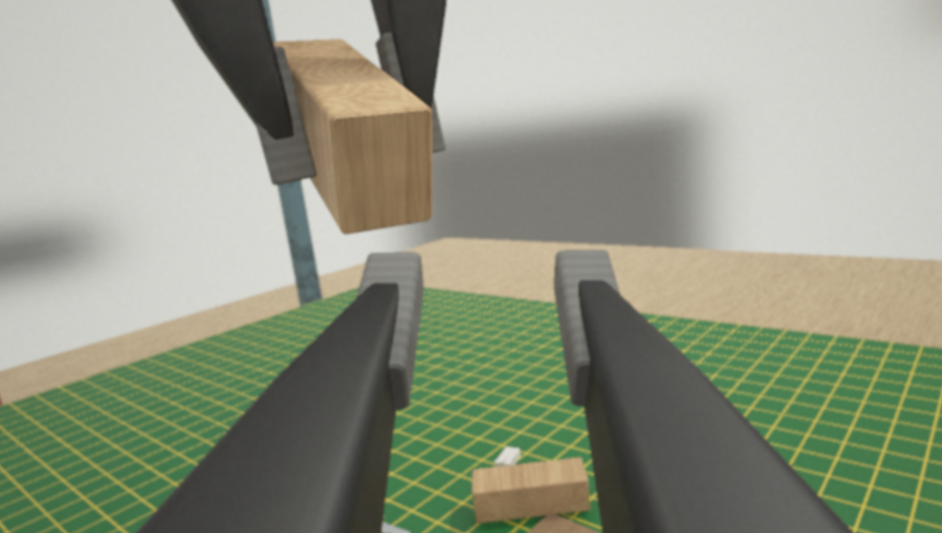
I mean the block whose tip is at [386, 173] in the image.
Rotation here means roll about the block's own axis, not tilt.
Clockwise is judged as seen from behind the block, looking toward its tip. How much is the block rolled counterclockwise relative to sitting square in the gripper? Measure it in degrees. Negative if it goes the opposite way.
4
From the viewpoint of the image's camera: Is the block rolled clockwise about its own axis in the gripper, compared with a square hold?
yes
